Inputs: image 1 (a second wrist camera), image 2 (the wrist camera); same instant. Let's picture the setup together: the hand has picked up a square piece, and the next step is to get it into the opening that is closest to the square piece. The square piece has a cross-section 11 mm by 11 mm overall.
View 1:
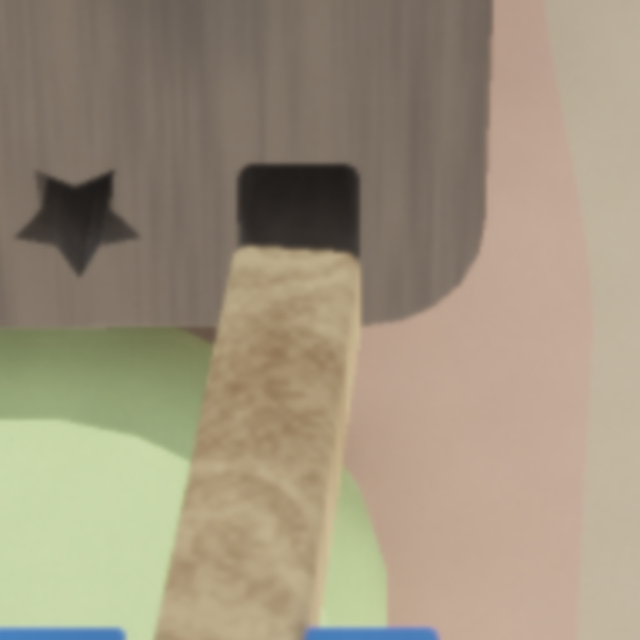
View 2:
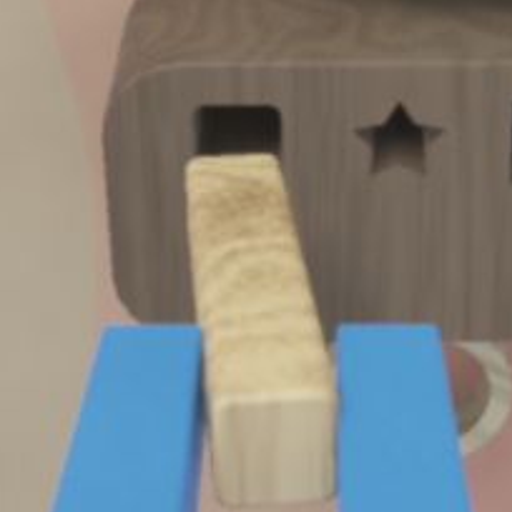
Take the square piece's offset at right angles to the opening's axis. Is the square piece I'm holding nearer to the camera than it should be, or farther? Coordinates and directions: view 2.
It's nearer than it should be.
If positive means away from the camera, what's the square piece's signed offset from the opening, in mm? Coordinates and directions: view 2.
-1 mm
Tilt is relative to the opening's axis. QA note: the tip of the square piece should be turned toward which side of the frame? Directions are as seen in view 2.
Right
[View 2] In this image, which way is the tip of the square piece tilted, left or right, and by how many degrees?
Left, 5.3 degrees
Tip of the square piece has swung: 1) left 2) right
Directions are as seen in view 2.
1
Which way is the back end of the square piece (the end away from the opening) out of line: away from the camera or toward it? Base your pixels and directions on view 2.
Toward it
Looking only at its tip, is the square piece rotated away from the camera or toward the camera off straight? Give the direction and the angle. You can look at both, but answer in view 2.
Away from the camera, 12.9°
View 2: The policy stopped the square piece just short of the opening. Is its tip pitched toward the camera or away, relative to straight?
Its tip is pitched away from the camera.
